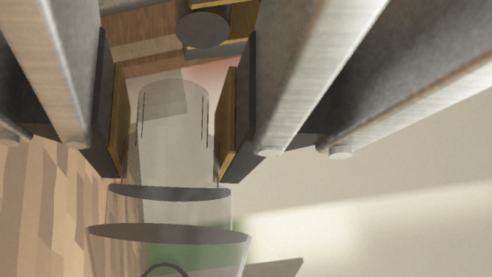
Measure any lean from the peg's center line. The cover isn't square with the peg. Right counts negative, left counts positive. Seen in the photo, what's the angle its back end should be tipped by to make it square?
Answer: 3°

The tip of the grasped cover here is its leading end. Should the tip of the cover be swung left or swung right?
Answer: It should be swung right.

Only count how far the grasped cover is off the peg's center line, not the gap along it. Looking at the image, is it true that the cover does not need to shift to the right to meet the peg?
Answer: No
